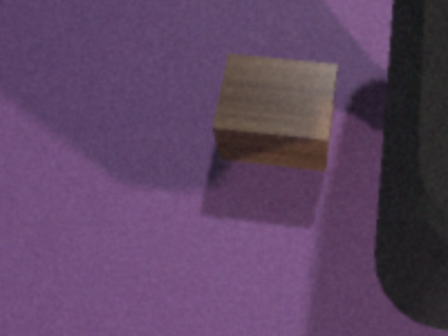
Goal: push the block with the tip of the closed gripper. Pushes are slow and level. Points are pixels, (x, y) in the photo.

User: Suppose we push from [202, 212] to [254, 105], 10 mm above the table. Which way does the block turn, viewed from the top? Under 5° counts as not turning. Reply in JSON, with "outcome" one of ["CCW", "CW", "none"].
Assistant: {"outcome": "CW"}
